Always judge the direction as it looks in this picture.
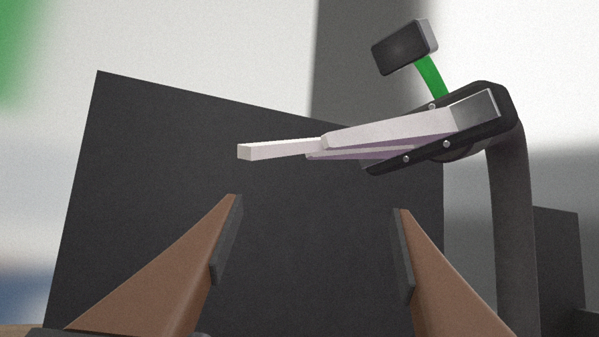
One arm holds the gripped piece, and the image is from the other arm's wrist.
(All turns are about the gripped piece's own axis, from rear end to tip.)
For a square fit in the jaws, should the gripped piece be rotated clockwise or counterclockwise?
Counterclockwise
